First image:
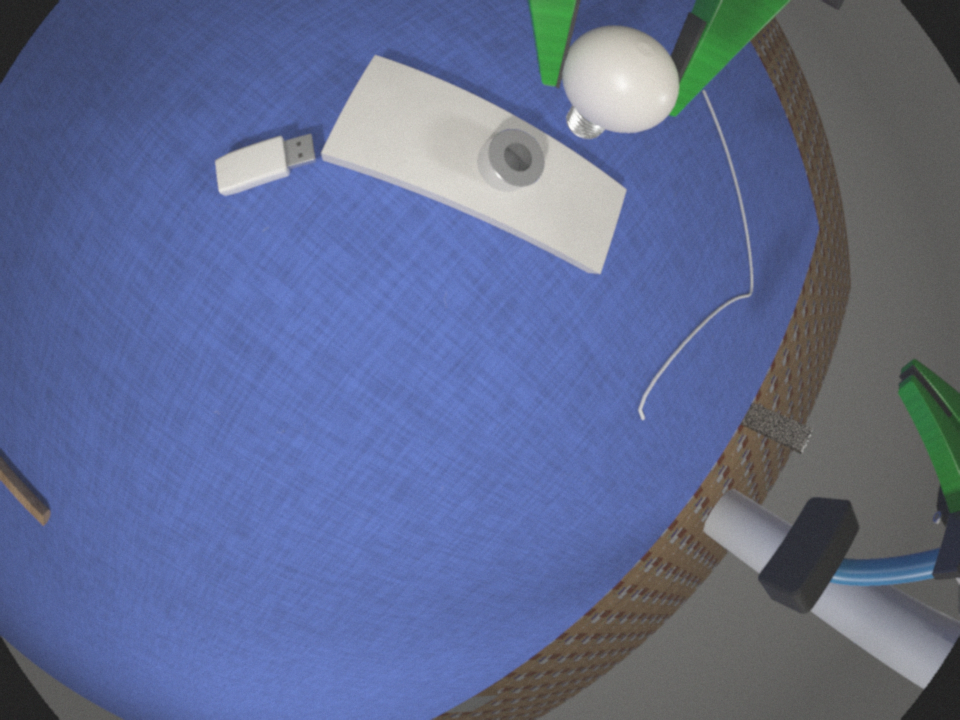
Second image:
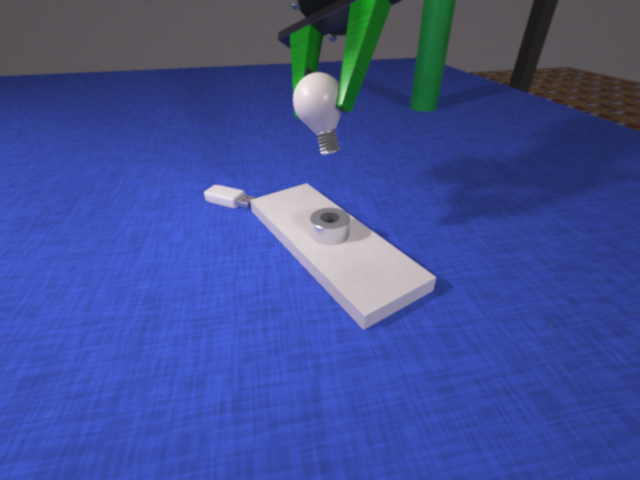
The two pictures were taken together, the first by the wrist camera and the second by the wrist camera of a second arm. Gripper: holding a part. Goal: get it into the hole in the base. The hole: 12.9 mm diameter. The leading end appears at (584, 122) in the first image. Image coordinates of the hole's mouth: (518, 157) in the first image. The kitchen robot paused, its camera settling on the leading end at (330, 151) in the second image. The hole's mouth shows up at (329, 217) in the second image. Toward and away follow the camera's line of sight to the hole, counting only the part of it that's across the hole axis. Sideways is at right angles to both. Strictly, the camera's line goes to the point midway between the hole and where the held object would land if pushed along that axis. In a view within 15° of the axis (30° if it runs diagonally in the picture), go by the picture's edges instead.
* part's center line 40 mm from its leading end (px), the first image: (642, 52)
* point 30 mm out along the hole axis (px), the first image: (559, 135)
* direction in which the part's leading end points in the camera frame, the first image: [-0.03, -0.24, 0.97]
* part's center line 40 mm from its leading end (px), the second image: (312, 76)
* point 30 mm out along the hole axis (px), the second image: (330, 174)
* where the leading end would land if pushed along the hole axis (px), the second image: (330, 217)
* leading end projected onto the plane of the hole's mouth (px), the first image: (518, 156)
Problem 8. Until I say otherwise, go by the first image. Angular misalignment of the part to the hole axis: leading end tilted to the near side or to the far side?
far side
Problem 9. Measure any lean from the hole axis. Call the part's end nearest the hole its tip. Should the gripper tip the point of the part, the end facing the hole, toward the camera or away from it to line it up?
Toward the camera
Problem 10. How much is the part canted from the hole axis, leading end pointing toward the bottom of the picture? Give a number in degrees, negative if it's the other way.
13
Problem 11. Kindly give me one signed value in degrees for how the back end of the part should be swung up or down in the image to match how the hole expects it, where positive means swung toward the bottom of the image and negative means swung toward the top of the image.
+13°
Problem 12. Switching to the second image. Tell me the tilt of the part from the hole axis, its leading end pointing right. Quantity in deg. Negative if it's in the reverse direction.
14
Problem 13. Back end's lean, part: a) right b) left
b
